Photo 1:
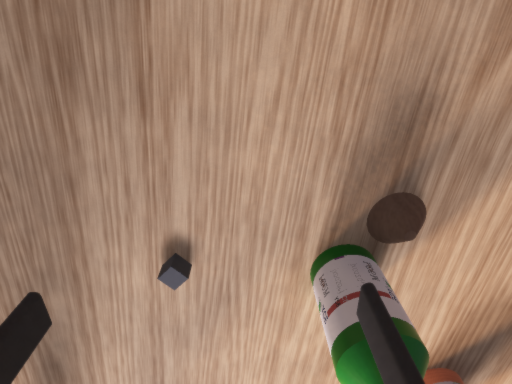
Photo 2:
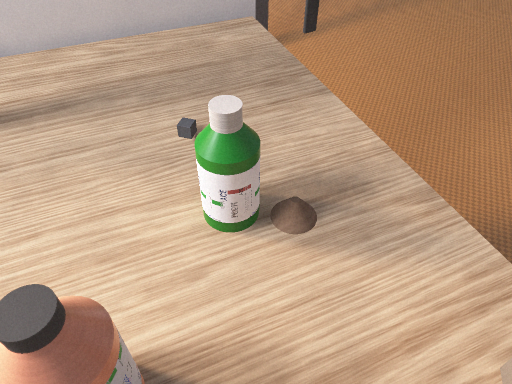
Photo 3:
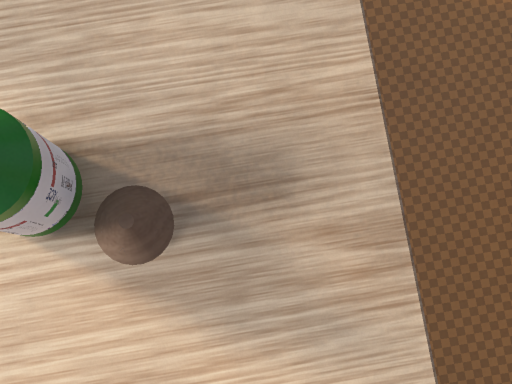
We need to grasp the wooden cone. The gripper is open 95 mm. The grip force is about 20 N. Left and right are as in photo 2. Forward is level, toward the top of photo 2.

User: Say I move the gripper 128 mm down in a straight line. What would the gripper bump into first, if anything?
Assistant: Nothing
